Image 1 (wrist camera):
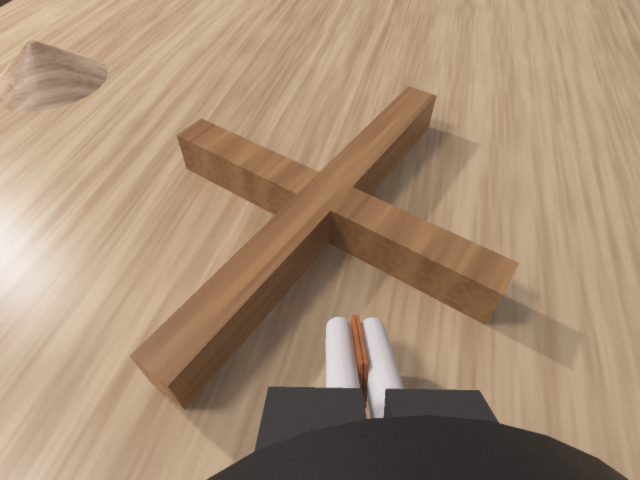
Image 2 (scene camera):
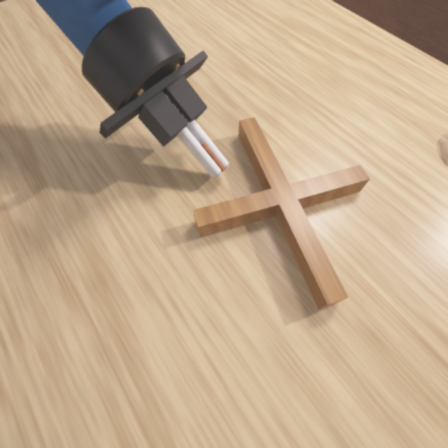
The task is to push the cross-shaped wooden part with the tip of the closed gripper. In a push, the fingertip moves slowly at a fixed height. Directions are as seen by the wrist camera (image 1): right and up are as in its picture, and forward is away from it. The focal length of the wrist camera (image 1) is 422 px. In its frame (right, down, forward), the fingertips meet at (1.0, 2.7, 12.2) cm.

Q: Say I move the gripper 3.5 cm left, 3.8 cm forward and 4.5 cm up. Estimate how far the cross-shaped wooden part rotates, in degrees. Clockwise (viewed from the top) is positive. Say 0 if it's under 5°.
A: 27

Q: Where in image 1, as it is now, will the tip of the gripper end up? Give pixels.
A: (255, 192)

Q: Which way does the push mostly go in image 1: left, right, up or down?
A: up

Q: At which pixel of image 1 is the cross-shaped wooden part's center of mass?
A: (324, 207)

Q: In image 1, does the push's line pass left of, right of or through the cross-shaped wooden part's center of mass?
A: Left of it

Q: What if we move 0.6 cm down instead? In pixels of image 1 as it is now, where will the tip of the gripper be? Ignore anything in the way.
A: (354, 353)

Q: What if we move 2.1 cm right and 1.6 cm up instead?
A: (425, 277)

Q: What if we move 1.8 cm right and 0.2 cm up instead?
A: (416, 327)

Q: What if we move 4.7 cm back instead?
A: (376, 391)
